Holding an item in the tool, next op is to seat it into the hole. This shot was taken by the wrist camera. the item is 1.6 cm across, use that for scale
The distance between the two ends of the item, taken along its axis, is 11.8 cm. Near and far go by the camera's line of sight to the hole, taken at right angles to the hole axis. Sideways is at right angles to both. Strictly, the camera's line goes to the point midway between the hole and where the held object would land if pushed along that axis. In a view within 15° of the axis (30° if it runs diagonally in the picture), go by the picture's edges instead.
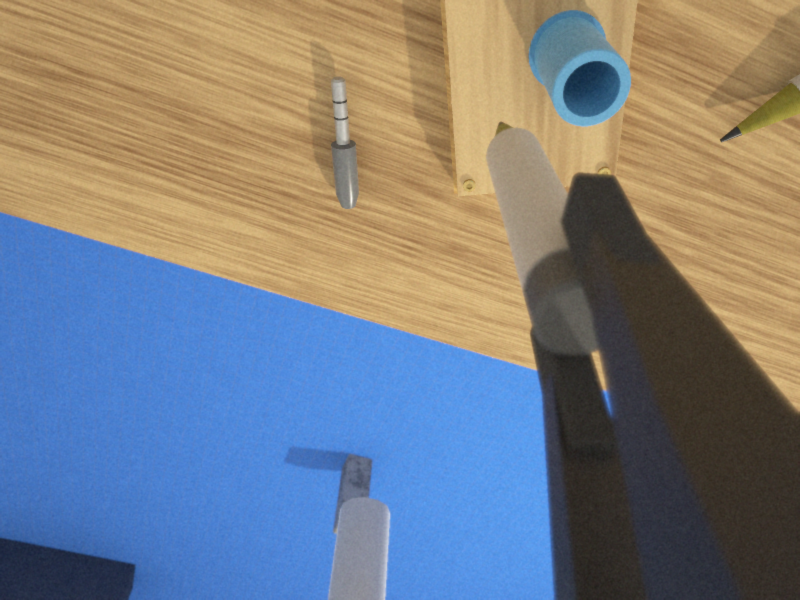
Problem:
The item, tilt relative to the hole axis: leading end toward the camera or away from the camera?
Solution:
Away
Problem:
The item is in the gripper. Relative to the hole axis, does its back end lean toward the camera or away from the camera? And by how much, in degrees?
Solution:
Toward, 5°
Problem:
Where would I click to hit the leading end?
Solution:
(500, 123)
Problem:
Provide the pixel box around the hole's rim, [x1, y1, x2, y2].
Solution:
[563, 60, 620, 117]
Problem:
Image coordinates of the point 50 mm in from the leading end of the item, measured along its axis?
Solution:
(522, 176)
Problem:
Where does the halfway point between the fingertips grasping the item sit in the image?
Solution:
(568, 263)
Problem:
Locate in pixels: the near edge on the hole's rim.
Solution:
(582, 64)
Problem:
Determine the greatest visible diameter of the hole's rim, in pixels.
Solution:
62 px
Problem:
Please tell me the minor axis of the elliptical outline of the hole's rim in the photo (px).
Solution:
51 px
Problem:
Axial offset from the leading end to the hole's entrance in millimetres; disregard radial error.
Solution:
1.9 mm
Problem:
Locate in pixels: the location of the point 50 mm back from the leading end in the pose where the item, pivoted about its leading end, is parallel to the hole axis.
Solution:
(518, 194)
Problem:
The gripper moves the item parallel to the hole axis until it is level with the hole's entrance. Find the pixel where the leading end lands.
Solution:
(500, 121)
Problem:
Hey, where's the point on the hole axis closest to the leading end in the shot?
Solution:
(592, 91)
